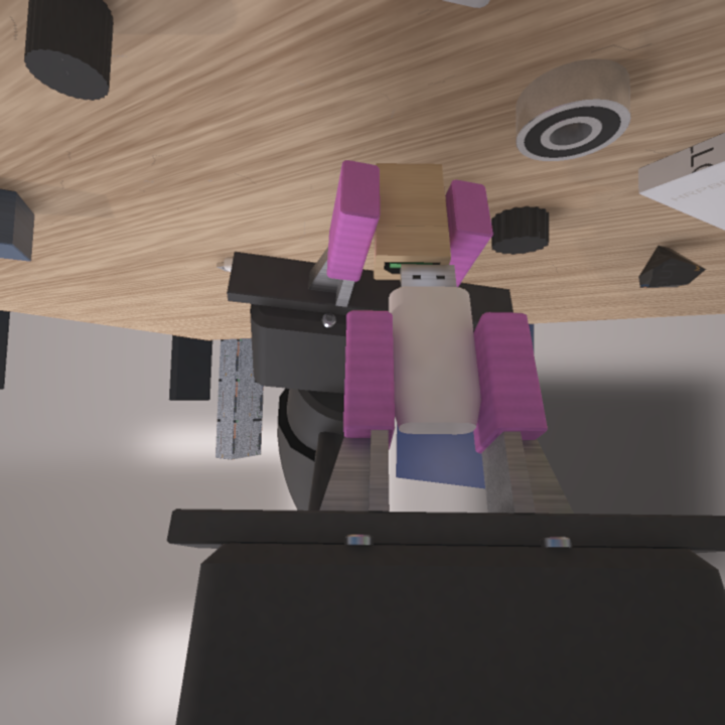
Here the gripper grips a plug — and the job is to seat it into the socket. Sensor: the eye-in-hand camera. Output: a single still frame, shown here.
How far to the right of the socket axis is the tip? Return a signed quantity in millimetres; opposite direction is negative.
4
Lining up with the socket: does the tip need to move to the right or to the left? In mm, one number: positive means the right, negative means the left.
-4
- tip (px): (426, 269)
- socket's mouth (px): (411, 268)
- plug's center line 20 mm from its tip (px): (430, 334)
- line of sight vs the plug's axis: 52.4°
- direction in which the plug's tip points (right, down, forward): [0.01, -0.90, 0.44]
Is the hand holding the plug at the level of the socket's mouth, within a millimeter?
yes
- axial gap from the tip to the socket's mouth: 0 mm
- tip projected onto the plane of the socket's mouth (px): (426, 268)
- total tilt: 0.0°
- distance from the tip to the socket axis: 4 mm
